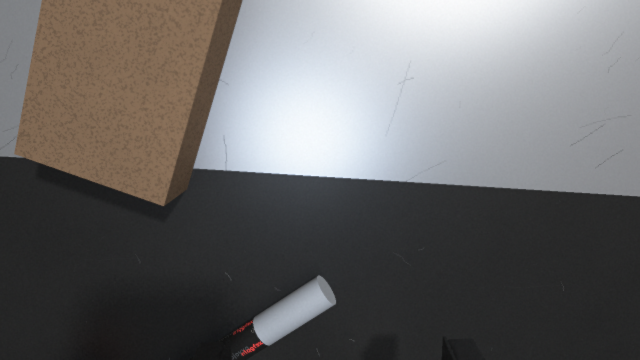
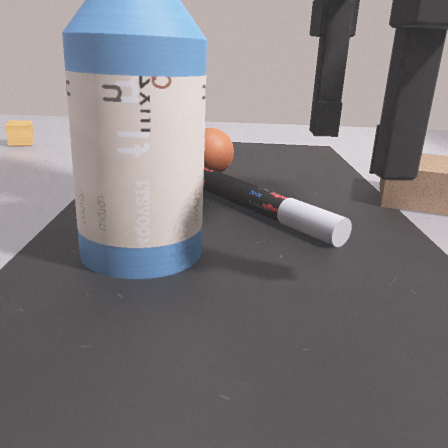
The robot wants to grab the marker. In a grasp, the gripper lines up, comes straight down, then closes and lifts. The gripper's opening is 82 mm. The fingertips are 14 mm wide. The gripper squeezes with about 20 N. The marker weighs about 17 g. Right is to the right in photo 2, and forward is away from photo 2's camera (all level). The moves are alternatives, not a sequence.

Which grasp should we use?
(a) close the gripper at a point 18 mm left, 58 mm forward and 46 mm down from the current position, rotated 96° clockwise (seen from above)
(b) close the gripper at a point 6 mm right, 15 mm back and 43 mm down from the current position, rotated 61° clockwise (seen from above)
(a)

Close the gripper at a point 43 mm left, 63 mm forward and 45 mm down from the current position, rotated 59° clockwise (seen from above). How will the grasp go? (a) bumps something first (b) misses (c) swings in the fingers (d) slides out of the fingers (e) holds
e

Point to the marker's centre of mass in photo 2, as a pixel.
[253, 197]

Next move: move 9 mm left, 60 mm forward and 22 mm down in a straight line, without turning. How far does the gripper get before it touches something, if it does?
All the way

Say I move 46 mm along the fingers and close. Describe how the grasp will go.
It slips out as the fingers close.

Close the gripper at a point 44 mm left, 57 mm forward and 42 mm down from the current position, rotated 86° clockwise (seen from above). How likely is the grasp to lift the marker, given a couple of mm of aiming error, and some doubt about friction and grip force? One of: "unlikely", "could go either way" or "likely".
could go either way
